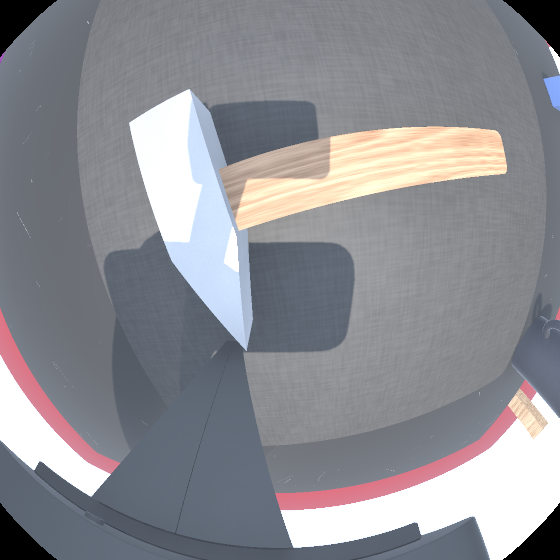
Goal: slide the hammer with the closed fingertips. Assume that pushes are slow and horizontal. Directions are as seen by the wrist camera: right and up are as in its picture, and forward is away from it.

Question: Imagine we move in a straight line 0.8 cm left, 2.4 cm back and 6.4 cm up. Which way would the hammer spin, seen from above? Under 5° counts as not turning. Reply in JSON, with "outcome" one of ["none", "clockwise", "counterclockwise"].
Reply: {"outcome": "counterclockwise"}
